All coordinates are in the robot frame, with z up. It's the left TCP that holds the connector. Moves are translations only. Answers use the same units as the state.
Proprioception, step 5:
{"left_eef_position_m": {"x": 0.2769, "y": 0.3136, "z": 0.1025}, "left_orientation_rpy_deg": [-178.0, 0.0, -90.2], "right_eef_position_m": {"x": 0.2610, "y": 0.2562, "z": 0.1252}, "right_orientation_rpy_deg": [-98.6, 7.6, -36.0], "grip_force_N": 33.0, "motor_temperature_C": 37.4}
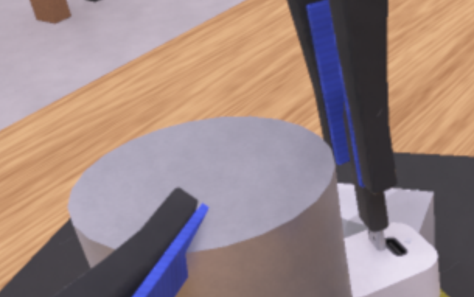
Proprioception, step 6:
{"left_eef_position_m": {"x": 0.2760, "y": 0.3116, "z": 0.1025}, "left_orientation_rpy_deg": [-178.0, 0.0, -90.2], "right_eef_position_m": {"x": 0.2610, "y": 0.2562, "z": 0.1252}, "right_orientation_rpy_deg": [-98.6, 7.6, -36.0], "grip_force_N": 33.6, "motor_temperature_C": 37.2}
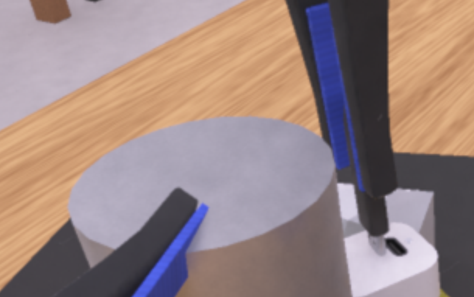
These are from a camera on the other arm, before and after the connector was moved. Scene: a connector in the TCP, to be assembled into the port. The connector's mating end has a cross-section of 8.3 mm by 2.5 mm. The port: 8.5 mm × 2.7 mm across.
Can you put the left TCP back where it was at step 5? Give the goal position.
{"x": 0.2769, "y": 0.3136, "z": 0.1025}
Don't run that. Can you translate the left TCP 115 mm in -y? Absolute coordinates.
{"x": 0.2760, "y": 0.1966, "z": 0.1025}
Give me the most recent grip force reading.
33.6 N
